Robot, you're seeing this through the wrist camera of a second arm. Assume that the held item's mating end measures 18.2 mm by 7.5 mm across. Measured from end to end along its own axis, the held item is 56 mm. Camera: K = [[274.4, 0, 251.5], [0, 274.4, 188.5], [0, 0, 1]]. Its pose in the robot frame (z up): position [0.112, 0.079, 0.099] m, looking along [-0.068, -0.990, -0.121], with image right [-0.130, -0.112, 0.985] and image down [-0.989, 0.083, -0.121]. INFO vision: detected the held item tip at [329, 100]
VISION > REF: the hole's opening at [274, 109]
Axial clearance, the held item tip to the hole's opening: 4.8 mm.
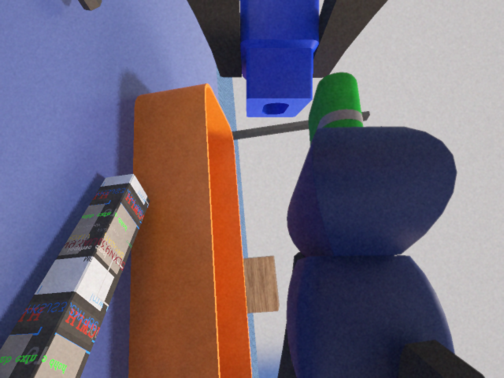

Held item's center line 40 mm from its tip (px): [350, 304]
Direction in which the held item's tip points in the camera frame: [-0.01, -0.96, 0.29]
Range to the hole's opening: 9.4 cm
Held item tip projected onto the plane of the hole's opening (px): [330, 77]
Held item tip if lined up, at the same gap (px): [274, 124]
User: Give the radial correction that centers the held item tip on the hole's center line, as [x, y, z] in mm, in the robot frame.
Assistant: [1.6, -31.5, -12.5]
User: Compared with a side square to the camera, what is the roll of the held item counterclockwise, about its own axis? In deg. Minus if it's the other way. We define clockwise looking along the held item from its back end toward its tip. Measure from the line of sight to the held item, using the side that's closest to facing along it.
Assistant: -16
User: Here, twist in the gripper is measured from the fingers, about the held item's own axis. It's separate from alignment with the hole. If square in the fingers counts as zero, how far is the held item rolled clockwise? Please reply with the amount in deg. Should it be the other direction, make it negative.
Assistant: -14
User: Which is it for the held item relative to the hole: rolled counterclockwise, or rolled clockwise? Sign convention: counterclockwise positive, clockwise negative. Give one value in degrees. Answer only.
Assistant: +3
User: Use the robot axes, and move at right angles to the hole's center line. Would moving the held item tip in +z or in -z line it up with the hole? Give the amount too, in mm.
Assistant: -z, 12 mm
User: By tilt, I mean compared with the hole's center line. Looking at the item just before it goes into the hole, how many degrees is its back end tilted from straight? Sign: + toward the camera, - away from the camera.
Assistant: +21°
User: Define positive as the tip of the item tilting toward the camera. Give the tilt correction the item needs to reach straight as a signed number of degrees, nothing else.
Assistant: 21
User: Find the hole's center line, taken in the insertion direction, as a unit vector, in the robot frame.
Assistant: [0.99, 0.00, 0.13]
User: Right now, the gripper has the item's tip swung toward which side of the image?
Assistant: Left
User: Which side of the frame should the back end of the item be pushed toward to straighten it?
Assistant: Left
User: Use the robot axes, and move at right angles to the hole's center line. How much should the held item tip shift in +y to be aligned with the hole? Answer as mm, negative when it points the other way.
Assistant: -32
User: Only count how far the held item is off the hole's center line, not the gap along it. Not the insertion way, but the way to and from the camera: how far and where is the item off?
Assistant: 31 mm too close to the camera
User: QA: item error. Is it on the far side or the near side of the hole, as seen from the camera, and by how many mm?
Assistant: Near side, 31 mm
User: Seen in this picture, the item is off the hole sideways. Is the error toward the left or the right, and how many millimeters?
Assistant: Toward the right, 14 mm
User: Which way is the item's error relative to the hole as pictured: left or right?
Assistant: Right
